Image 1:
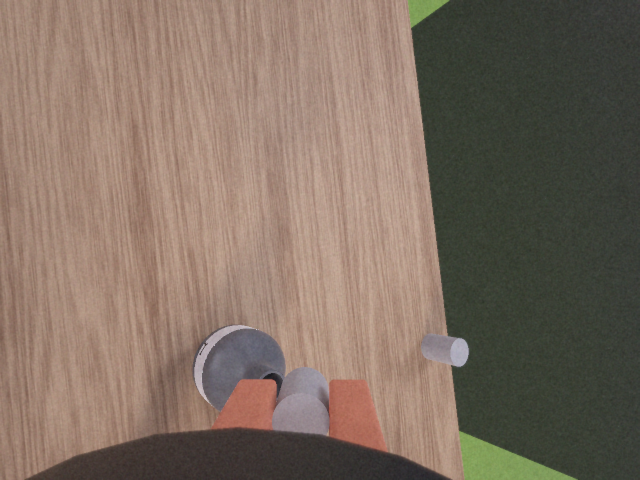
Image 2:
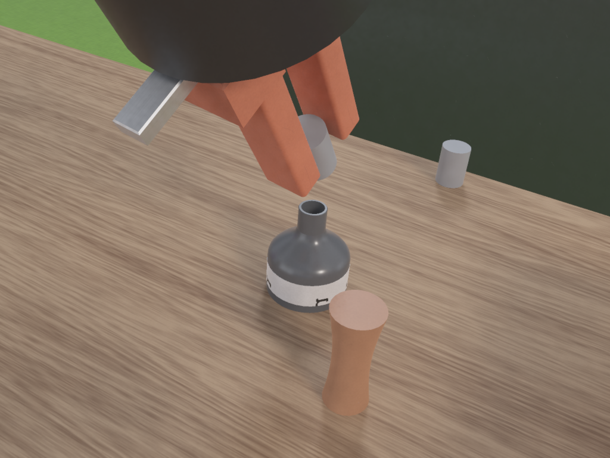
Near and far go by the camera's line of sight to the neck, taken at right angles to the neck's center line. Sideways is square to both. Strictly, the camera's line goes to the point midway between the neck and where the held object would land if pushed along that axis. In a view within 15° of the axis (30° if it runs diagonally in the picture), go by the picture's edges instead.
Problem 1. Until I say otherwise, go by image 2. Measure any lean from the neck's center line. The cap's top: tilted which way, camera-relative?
Toward the camera.
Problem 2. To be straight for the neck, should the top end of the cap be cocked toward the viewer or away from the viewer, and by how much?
Away from the viewer, 30°
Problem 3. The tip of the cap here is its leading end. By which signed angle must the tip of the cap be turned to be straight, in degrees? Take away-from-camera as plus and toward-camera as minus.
-30°
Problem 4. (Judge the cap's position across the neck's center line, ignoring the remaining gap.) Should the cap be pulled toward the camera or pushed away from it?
pulled
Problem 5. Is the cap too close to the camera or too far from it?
Too far
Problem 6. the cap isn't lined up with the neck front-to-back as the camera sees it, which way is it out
back, away from the camera
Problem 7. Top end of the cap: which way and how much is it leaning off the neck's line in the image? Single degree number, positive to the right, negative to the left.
-14°
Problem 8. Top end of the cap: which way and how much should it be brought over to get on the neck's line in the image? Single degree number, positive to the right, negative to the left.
14°
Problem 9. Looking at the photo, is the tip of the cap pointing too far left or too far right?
It's pointing too far right.
